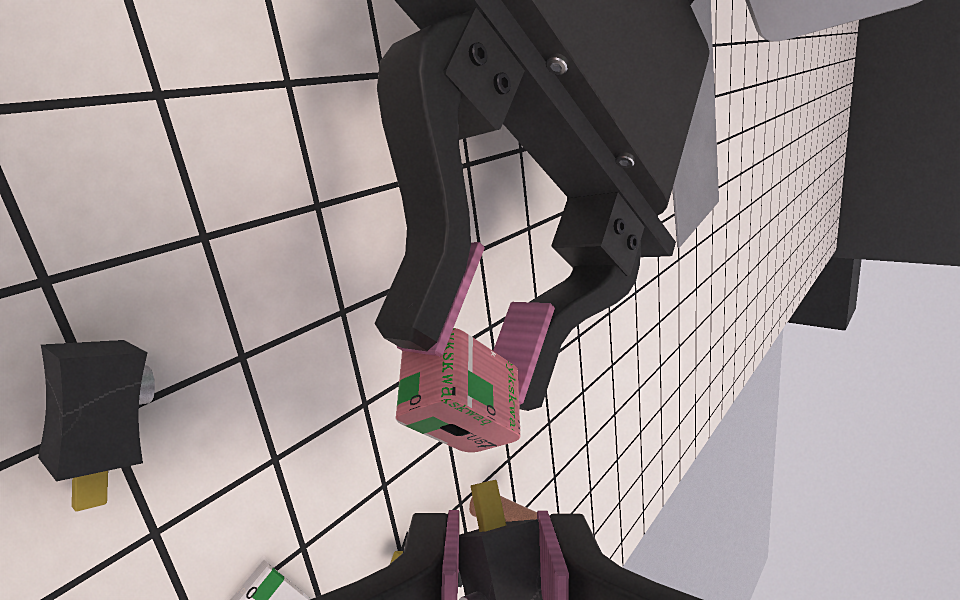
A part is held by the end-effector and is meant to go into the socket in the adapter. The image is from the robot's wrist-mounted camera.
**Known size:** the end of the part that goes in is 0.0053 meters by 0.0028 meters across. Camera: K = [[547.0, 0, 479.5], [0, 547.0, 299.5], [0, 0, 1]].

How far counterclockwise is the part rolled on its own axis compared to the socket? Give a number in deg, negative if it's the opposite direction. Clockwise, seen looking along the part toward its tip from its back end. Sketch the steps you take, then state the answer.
Across its tip, its midline runs from (472, 484) to (494, 479)
Matched to the socket, that would run from (476, 484) to (490, 480)
So it's rolled about 23° counterclockwise
Answer: 23

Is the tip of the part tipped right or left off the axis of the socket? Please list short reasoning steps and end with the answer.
Tip at (483, 482)
20 mm back along its center line: (505, 588)
If it were straight, that would be at (483, 591)
The difference has a component of 22.6 px right
At about 5.26 px/mm, that's 22.6 / 5.26 = 4.3 mm
Its back end leans asin(4.3 / 20) = 12° that way, so its tip points left
Answer: Left

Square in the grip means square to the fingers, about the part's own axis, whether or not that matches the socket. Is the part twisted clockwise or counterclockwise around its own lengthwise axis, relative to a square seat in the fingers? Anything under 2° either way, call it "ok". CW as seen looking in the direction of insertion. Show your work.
Across its tip, its midline runs from (472, 484) to (494, 479)
Square in the fingers, that would run from (470, 485) to (496, 479)
So it's rolled about 30° clockwise
Answer: Clockwise

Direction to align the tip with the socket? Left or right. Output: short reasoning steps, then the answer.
Tip at (483, 482), socket at (454, 430)
Gap along the axis ≈ 8.3 mm
Pushed straight in, it lands at (483, 443)
Its miss has a component of 28.8 px right
Scale that way ≈ 4.78 px/mm
Offset = 28.8 / 4.78 = 6.0 mm
Answer: Left

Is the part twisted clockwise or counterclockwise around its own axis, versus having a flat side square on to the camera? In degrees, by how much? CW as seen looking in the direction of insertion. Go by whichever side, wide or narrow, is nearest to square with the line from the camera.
31° clockwise

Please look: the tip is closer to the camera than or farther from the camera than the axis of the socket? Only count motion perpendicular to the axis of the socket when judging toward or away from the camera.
Farther

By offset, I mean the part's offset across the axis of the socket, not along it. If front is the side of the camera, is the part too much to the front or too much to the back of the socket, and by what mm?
Too much to the back, 7.1 mm.

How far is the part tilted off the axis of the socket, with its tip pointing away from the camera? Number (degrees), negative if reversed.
-18

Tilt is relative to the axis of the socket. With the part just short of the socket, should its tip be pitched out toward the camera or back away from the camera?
Back away from the camera
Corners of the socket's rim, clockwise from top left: (439, 427), (451, 423), (469, 432), (457, 436)
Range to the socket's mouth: 11.5 cm
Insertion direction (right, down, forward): [0.00, -0.81, 0.58]
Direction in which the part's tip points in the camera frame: [-0.21, -0.93, 0.30]
